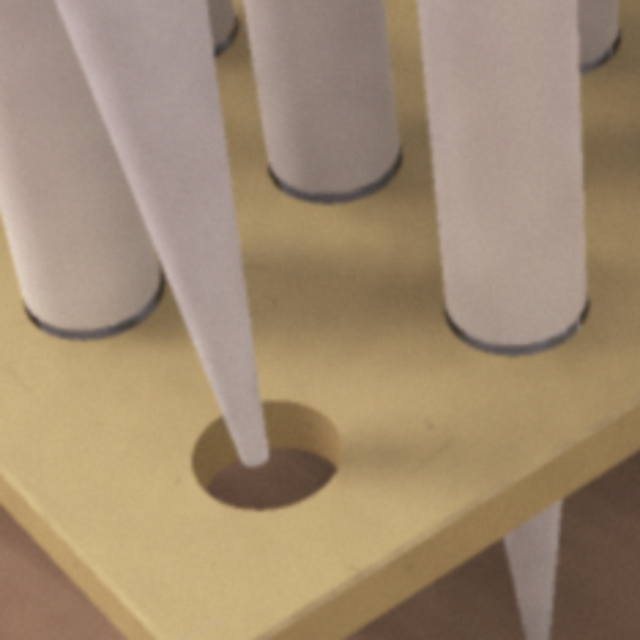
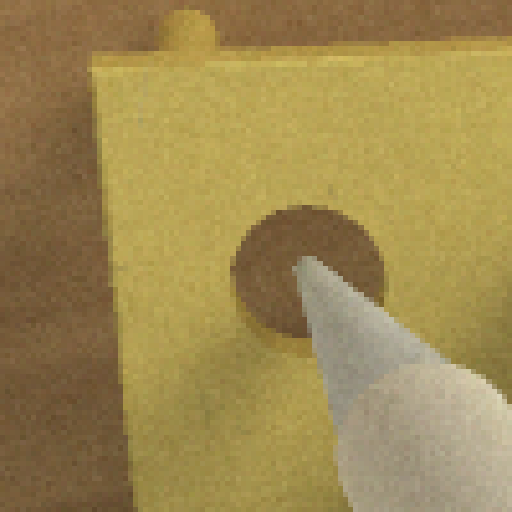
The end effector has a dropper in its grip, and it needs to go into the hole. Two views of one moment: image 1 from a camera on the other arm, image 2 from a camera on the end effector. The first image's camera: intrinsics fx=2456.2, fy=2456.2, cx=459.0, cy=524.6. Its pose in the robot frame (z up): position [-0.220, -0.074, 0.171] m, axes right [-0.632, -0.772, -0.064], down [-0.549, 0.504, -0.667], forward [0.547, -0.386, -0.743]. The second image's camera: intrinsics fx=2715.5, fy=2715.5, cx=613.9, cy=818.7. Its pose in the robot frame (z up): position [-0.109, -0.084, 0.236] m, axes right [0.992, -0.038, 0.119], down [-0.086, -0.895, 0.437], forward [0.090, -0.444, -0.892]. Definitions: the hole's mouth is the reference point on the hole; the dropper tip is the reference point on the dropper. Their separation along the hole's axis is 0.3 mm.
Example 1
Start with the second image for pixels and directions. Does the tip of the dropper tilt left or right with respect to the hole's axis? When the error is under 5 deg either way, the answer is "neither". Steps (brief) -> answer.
Tip at [308, 270]
50 mm back along its center line: [456, 495]
If it were straight, that would be at [324, 500]
The difference has a component of 131.8 px right
At about 17.87 px/mm, that's 131.8 / 17.87 = 7.4 mm
Its tail end leans asin(7.4 / 50) = 9° that way, so its tip points left
=> left
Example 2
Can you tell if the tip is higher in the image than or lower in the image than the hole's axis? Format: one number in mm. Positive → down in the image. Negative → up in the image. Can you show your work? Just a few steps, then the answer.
Tip at [308, 270], hole at [308, 282]
Gap along the axis ≈ 0.3 mm
Pushed straight in, it lands at [308, 269]
Its miss has a component of 13.7 px up in the image
Scale that way ≈ 13.63 px/mm
Offset = 13.7 / 13.63 = 1.0 mm
=> -1.0
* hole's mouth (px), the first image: [267, 454]
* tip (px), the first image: [255, 457]
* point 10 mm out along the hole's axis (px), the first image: [249, 357]
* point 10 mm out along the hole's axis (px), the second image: [311, 320]
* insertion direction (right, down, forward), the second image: [-0.12, -0.44, 0.89]
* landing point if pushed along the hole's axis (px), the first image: [255, 460]
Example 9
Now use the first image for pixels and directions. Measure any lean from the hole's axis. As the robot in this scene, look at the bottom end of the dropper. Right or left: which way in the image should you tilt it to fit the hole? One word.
left
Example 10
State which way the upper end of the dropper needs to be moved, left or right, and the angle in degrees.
Right, 4 degrees
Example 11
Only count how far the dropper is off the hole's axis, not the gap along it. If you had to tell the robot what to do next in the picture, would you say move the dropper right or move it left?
I'd say move it right.
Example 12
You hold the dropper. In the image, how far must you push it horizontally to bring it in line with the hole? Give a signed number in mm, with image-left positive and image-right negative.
-0.9 mm
